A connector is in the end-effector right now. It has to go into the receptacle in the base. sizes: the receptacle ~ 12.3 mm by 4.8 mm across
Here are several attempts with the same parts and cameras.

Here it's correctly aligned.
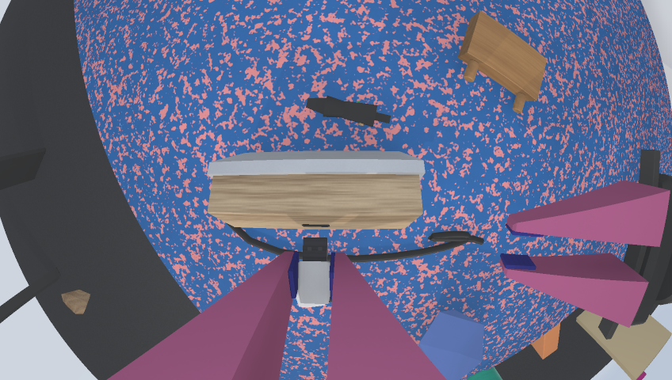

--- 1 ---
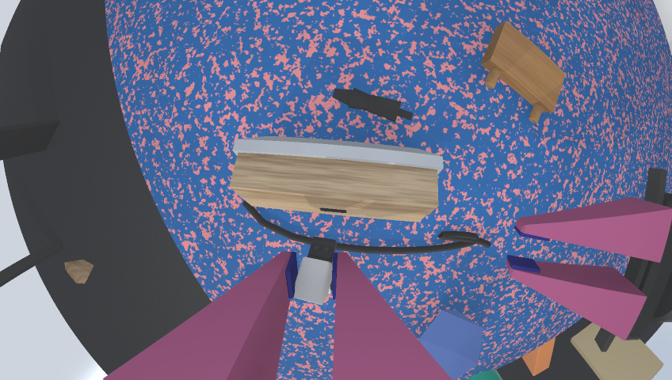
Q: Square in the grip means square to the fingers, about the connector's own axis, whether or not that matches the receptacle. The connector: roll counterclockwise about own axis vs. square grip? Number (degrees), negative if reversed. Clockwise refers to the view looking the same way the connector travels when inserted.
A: 13

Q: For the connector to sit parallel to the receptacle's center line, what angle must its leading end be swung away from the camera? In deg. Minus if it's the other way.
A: -9
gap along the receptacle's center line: 16 mm

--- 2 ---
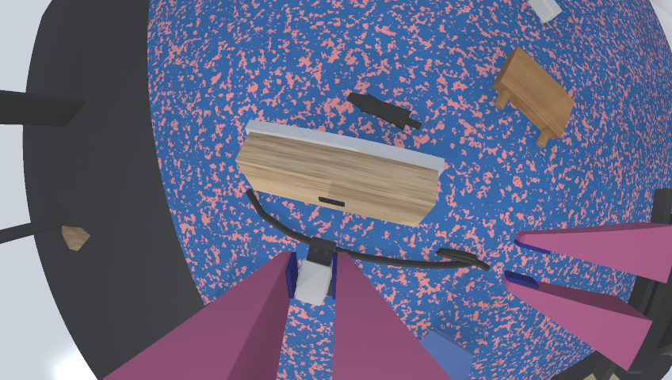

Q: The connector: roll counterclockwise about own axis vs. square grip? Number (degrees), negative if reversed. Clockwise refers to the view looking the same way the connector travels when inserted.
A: 4

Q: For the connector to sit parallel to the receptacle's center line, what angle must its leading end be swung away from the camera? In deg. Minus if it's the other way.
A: 20
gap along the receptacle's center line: 21 mm

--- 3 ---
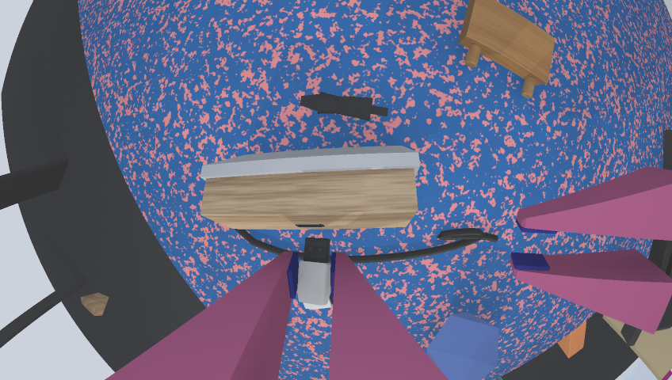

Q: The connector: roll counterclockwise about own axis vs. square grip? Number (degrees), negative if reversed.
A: 19

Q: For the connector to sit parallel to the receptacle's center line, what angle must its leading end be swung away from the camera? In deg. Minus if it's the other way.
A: 5
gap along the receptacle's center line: 6 mm

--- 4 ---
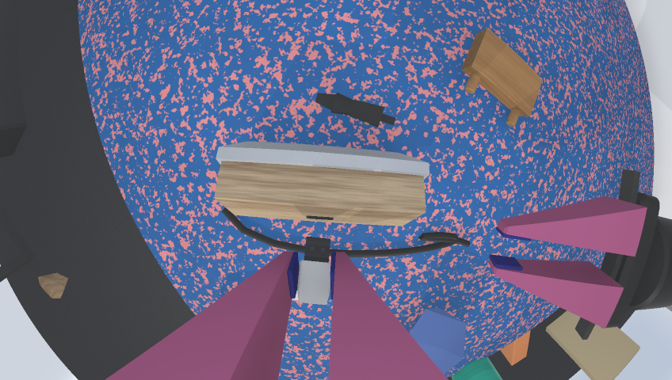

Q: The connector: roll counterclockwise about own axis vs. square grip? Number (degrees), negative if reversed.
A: -7

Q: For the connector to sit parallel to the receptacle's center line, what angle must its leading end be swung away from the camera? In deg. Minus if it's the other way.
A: 1
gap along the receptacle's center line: 11 mm

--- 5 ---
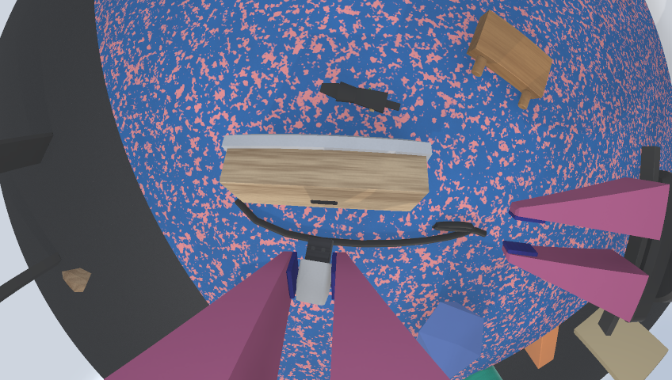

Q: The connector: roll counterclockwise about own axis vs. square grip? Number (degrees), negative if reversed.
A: 11
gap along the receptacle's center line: 19 mm

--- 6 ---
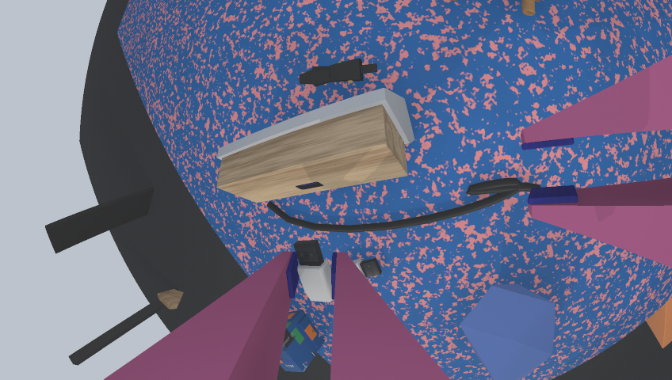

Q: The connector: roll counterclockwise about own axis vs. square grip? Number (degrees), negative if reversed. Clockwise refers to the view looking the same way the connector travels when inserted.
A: 23

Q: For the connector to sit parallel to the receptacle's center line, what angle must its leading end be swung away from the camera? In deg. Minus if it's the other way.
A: 28
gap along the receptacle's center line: 29 mm

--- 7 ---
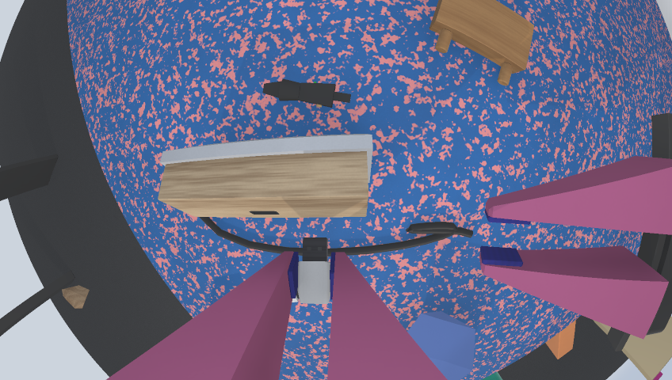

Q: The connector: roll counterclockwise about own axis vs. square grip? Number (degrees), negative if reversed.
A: 5

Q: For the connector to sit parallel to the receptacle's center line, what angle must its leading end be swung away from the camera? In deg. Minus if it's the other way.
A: 0
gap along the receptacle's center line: 10 mm
